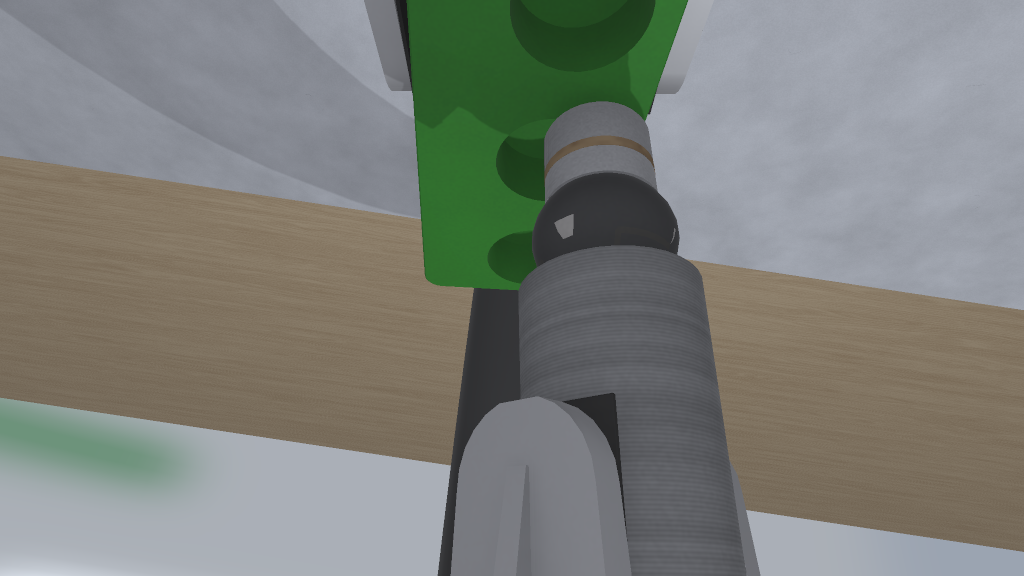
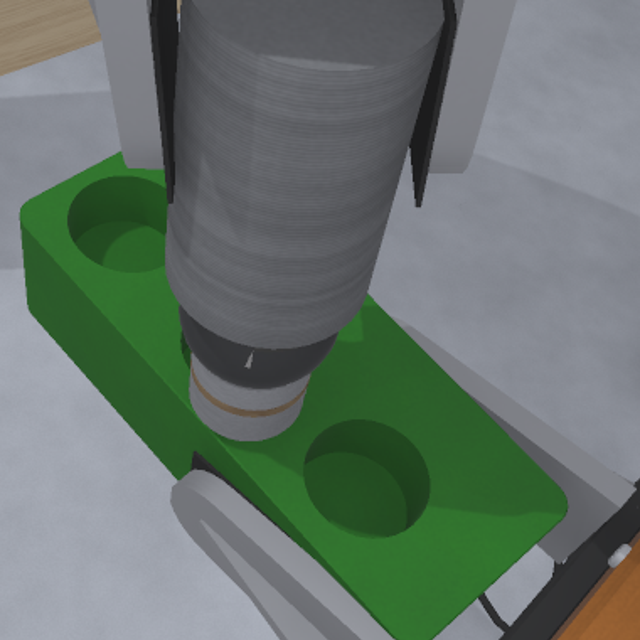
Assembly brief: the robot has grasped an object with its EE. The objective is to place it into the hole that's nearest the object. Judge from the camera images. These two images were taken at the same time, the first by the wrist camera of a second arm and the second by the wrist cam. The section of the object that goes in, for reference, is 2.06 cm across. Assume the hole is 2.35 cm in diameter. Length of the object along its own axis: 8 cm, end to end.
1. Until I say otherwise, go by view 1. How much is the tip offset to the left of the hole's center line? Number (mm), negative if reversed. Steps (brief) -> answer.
Tip at (595, 139), hole at (551, 163)
Gap along the axis ≈ 1.8 mm
Pushed straight in, it lands at (595, 133)
Its miss has a component of 45.8 px right
Scale that way ≈ 4.89 px/mm
Offset = 45.8 / 4.89 = 9.4 mm
Answer: -9.4

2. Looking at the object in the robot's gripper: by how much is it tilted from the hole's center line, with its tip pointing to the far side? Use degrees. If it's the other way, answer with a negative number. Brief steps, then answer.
Tip at (595, 139)
50 mm back along its center line: (615, 379)
If it were straight, that would be at (620, 368)
The difference has a component of 11.8 px to the far side
At about 2.8 px/mm, that's 11.8 / 2.8 = 4.2 mm
Its tail end leans asin(4.2 / 50) = 5° that way, so its tip points to the near side
Answer: -5

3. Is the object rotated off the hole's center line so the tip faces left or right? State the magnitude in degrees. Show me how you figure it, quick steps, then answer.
Tip at (595, 139)
50 mm back along its center line: (615, 379)
If it were straight, that would be at (620, 368)
The difference has a component of 4.7 px left
At about 6.65 px/mm, that's 4.7 / 6.65 = 0.7 mm
Its tail end leans asin(0.7 / 50) = 1° that way, so its tip points right
Answer: 1° right

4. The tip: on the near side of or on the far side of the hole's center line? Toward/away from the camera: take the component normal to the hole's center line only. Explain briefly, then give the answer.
View 1: tip at (595, 139), hole at (551, 163)
View 2: tip at (245, 394), hole at (243, 345)
Let g be the gap along the axis, d the offset away from view 1's camera, and s the offset to the right in view 1
s ≈ 9.4 mm
In view 1 it looks -4.1 mm out along the axis: 0.69 g + 0.72 d - 0.04 s = -4.1
In view 2 it looks 2.9 mm across the axis (right is positive): -0.93 d - 0.38 s = 2.9
Solving: g = 1.9 mm, d = -7.0 mm
Answer: Near side

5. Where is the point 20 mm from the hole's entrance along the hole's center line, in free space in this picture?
(554, 236)

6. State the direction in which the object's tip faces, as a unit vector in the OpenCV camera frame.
[0.01, -0.87, 0.48]

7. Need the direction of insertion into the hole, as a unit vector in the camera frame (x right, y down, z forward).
[0.01, -0.83, 0.56]

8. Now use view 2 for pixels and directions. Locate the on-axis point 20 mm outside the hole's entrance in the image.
(261, 280)

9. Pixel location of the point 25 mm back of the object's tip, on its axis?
(260, 307)

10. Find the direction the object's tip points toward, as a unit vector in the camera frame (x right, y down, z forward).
[-0.10, 0.47, 0.88]

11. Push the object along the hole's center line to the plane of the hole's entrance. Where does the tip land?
(244, 399)

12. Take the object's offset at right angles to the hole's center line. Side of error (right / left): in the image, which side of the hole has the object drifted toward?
Right

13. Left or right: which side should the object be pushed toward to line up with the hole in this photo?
left
